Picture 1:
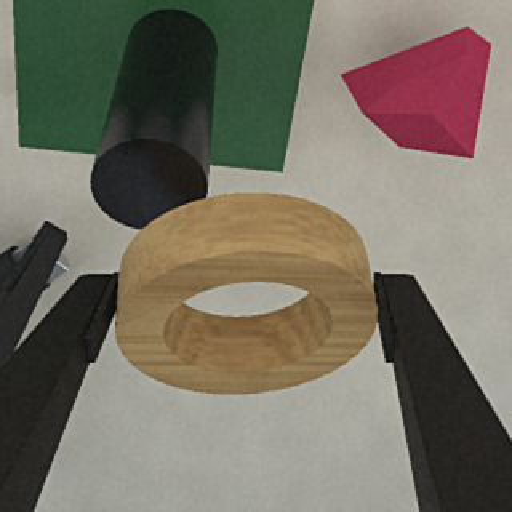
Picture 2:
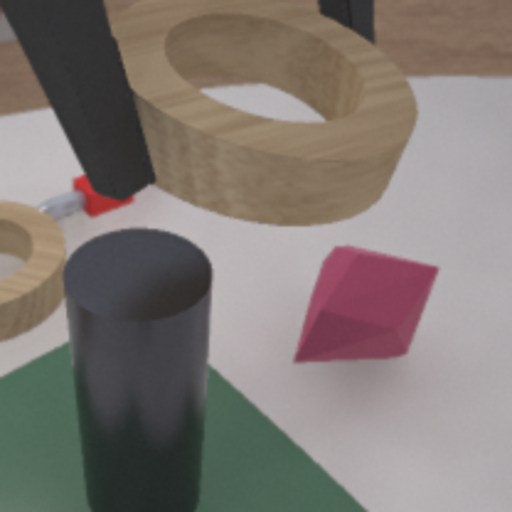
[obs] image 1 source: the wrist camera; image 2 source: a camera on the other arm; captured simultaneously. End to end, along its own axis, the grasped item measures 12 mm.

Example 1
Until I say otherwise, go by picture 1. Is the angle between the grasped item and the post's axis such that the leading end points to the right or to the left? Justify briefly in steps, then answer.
Leading end at x=245, y=272
10 mm back along its center line: x=248, y=321
If it were straight, that would be at x=244, y=315
The difference has a component of 4.4 px to the right
At about 6.0 px/mm, that's 4.4 / 6.0 = 0.7 mm
Its back end leans asin(0.7 / 10) = 4° that way, so its leading end points to the left
Answer: left
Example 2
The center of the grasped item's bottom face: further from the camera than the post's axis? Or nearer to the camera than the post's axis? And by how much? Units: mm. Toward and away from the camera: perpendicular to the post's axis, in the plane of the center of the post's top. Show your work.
Picture 1: leading end at x=245, y=272, post at x=149, y=186
Picture 2: leading end at x=247, y=128, post at x=137, y=271
Let g be the gap along the axis, d the offset away from picture 1's camera, and s the offset to the right in picture 1
s ≈ 18.7 mm
In picture 1 it looks 12.4 mm out along the axis: 0.62 g + 0.78 d - 0.07 s = 12.4
In picture 2 it looks 21.1 mm out along the axis: 0.77 g - 0.51 d + 0.38 s = 21.1
Solving: g = 19.5 mm, d = 2.1 mm
Answer: further, 2.1 mm
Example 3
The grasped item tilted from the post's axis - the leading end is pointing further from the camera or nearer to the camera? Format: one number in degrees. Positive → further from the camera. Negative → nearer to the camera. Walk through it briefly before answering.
Leading end at x=245, y=272
10 mm back along its center line: x=248, y=321
If it were straight, that would be at x=244, y=315
The difference has a component of 7.3 px further from the camera
At about 4.21 px/mm, that's 7.3 / 4.21 = 1.7 mm
Its back end leans asin(1.7 / 10) = 10° that way, so its leading end points nearer to the camera
Answer: -10
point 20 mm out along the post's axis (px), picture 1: x=137, y=259
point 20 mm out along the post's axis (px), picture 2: x=134, y=160
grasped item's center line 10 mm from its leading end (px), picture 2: x=263, y=73
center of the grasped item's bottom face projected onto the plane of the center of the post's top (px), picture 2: x=239, y=233
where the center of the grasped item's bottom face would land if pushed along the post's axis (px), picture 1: x=245, y=202
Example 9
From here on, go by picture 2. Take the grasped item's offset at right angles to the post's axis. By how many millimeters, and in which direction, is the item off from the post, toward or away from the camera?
10.7 mm away from the camera
